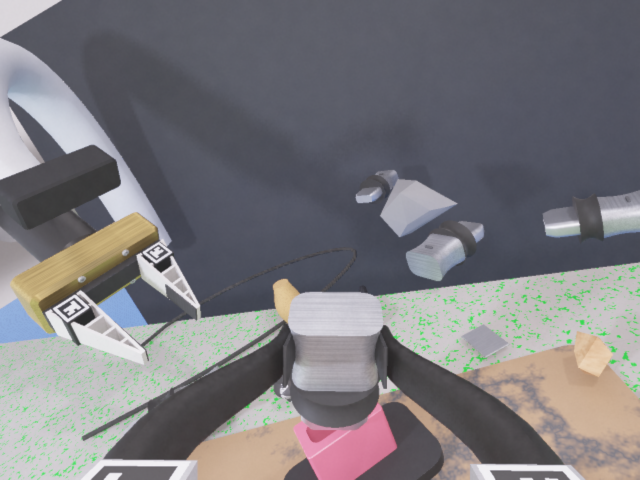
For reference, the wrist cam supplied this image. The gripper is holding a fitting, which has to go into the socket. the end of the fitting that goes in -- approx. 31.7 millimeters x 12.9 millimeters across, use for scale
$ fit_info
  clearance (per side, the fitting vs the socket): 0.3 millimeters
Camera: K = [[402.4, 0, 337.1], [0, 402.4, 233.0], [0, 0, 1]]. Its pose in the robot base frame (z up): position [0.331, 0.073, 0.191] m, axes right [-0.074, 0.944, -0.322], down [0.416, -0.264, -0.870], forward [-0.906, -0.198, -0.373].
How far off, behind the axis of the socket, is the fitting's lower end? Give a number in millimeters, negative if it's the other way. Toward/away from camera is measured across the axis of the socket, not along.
-6.4
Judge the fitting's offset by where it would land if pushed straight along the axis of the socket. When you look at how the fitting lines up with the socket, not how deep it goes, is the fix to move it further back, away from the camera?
Yes
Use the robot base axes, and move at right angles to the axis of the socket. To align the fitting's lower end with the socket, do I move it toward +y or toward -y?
-y
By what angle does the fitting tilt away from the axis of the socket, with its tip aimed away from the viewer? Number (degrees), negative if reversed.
+15
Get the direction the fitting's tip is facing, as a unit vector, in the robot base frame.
[-0.12, -0.34, -0.93]
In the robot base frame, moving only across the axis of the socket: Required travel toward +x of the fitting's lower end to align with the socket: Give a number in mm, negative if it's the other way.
-6.4
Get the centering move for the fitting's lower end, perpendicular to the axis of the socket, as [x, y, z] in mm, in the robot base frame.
[-6.4, -1.3, 0.0]
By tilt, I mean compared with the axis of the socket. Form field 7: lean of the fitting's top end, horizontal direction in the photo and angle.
Right, 15°
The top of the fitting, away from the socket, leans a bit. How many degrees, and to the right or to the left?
15° to the right
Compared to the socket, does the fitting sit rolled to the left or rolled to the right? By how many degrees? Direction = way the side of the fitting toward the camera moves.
left, 28°
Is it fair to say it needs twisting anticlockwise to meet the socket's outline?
Yes
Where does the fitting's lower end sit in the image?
(334, 420)
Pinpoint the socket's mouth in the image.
(336, 417)
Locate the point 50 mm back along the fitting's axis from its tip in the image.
(335, 347)
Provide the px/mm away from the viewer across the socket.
1.5
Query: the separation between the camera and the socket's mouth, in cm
22.2 cm
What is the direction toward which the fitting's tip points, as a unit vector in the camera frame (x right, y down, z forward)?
[-0.01, 0.85, 0.52]
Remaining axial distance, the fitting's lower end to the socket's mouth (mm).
5.6 mm
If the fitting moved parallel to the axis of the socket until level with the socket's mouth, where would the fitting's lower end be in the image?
(338, 428)
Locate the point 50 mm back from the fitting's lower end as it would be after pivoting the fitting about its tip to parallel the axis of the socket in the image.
(297, 340)
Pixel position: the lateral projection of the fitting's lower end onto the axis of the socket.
(332, 409)
